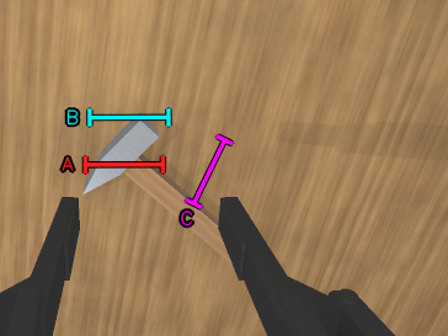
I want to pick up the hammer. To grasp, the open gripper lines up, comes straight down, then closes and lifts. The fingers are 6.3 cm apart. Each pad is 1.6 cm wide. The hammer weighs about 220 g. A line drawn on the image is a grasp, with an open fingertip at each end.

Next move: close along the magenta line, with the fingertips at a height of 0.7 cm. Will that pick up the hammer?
No.
